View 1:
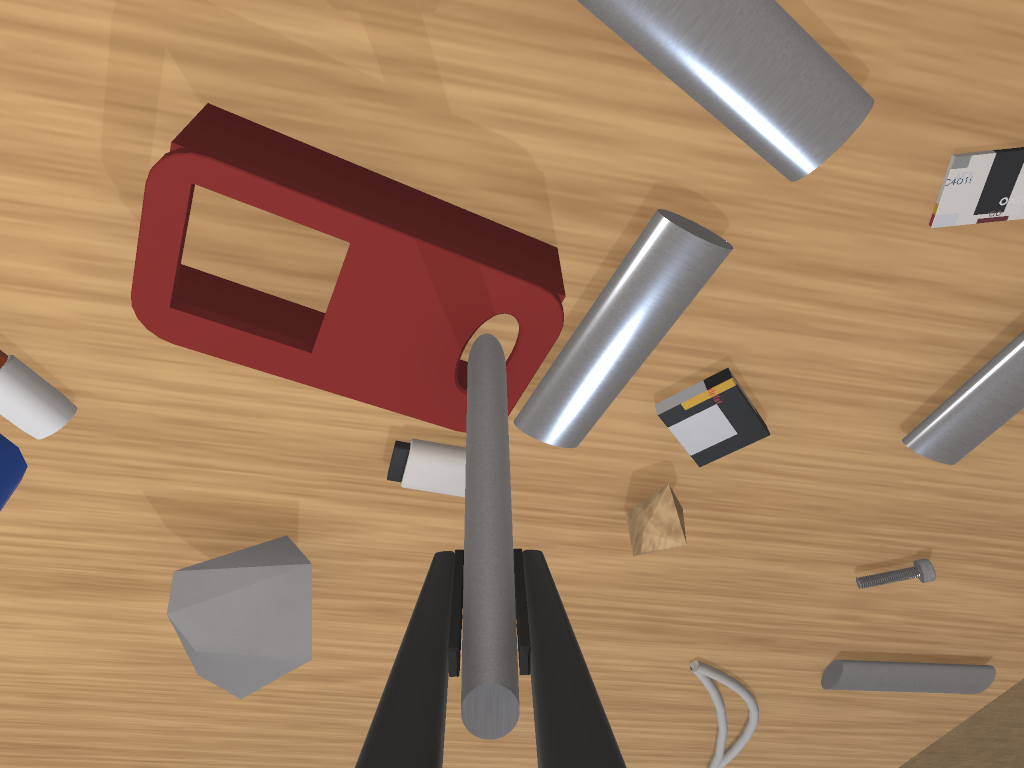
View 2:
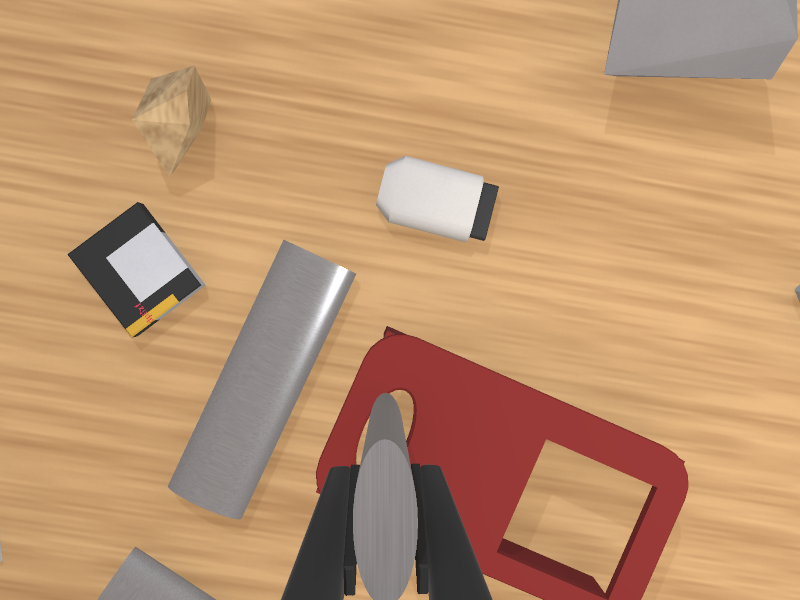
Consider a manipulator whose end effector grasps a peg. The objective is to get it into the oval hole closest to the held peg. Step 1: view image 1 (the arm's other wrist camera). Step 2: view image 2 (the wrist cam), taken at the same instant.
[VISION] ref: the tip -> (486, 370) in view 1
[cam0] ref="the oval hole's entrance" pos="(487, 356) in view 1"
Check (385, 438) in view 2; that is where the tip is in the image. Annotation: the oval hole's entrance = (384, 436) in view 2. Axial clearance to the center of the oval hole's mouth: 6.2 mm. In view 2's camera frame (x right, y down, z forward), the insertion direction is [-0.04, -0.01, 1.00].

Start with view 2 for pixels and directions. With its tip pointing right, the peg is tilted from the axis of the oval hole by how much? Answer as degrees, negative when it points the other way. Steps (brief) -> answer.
Tip at (385, 438)
50 mm back along its center line: (385, 468)
If it were straight, that would be at (386, 482)
The difference has a component of 0.6 px left
At about 3.96 px/mm, that's 0.6 / 3.96 = 0.2 mm
Its back end leans asin(0.2 / 50) = 0° that way
Answer: 0
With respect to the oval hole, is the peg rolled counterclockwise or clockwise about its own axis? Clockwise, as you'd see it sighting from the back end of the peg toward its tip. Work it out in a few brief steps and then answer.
Across its tip, its midline runs from (367, 439) to (403, 438)
Matched to the oval hole, that would run from (369, 431) to (402, 446)
So it's rolled about 24° counterclockwise
Answer: Counterclockwise
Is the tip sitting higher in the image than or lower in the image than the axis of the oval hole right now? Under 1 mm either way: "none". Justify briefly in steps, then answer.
Tip at (385, 438), oval hole at (384, 436)
Gap along the axis ≈ 6.2 mm
Pushed straight in, it lands at (385, 434)
Its miss has a component of 2.0 px up in the image
Scale that way ≈ 2.99 px/mm
Offset = 2.0 / 2.99 = 0.7 mm
Answer: none
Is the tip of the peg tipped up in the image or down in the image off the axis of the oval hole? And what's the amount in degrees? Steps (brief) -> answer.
Tip at (385, 438)
50 mm back along its center line: (385, 468)
If it were straight, that would be at (386, 482)
The difference has a component of 13.4 px up in the image
At about 3.94 px/mm, that's 13.4 / 3.94 = 3.4 mm
Its back end leans asin(3.4 / 50) = 4° that way, so its tip points down in the image
Answer: Down, 4°
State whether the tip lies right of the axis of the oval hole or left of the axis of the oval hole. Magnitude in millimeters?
Right, 0.3 mm
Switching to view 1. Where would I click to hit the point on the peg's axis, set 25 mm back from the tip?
(487, 431)
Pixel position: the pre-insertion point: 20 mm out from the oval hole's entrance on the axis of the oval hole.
(488, 398)
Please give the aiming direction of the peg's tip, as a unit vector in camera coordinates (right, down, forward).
[-0.03, -0.70, 0.71]
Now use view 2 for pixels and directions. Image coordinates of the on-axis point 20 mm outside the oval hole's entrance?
(385, 450)
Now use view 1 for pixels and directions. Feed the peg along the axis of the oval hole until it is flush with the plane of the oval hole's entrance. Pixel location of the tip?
(486, 358)
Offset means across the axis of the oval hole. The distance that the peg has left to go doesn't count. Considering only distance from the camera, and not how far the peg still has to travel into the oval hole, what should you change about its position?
Move it closer to the camera
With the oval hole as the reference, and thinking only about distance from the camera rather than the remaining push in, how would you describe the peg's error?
Further from the camera than the target
